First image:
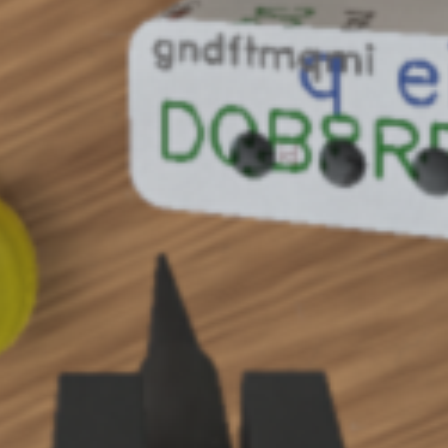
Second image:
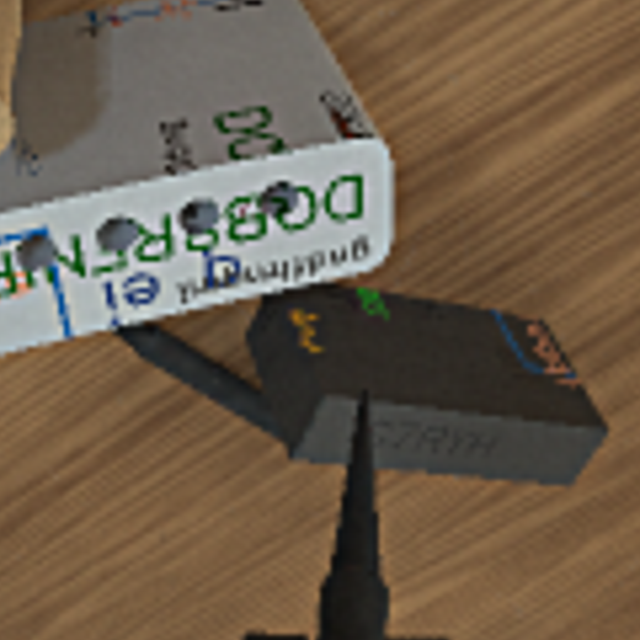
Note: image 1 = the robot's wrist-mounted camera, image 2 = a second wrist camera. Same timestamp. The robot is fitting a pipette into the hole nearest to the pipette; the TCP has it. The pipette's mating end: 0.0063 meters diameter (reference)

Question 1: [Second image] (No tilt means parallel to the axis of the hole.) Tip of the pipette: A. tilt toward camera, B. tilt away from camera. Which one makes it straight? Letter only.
A
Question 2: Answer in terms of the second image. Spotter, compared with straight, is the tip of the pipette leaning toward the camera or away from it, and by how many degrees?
Away from the camera, 6.6°
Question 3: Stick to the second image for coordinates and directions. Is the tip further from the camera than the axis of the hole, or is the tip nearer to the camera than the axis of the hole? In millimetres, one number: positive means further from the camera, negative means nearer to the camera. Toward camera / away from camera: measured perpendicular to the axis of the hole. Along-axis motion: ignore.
-0.1
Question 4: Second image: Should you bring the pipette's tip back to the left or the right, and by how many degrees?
The left, 18.5°
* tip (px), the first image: (161, 258)
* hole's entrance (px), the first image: (252, 154)
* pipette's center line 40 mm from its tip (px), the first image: (182, 421)
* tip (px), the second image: (365, 393)
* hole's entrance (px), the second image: (278, 199)
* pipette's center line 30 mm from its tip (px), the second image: (355, 574)
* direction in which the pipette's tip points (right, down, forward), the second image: [0.04, -0.75, 0.66]
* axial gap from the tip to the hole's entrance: 44.2 mm
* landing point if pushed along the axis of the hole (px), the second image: (278, 199)
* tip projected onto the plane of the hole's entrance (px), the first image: (252, 155)
